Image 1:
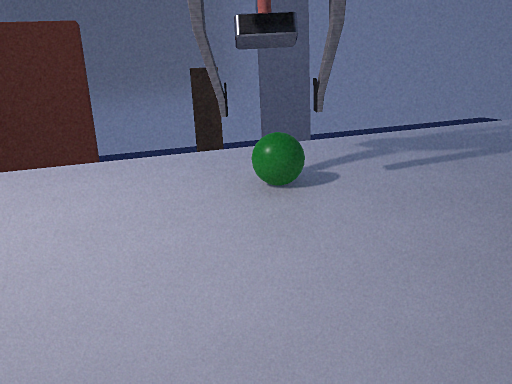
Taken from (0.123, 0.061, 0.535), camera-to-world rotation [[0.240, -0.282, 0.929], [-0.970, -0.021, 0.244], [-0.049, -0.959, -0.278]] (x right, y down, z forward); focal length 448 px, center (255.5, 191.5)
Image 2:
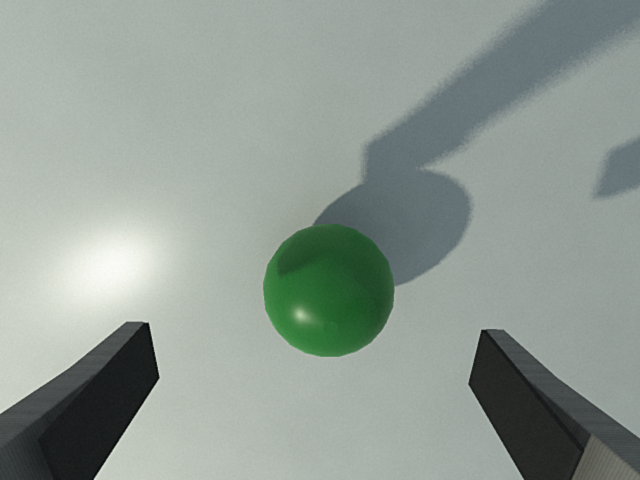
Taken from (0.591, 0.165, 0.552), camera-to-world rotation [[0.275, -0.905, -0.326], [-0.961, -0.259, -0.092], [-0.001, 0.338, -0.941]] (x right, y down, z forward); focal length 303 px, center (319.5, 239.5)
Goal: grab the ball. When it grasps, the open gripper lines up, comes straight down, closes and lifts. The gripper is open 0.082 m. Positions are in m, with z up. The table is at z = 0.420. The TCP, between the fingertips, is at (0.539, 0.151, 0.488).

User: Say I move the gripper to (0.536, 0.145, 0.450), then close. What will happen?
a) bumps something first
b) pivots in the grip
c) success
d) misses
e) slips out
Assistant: c

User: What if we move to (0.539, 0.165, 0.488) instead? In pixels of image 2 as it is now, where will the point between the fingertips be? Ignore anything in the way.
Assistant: (262, 341)
